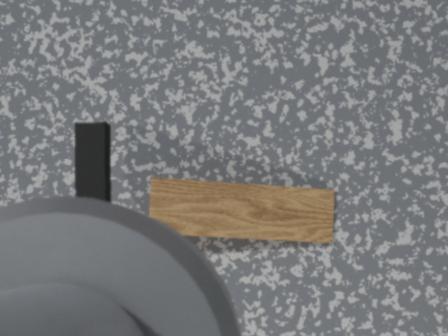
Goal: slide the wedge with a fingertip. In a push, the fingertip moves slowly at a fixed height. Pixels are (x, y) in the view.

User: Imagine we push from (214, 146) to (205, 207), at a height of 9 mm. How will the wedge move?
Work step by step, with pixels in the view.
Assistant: In the view, it goes mostly down.
The center of mass is at (220, 210).
The push's line passes left of the center of mass.
Pushing down, left of the center of mass, turns it counterclockwise.
Answer: It slides, and turns counterclockwise by about 20° (seen from above).
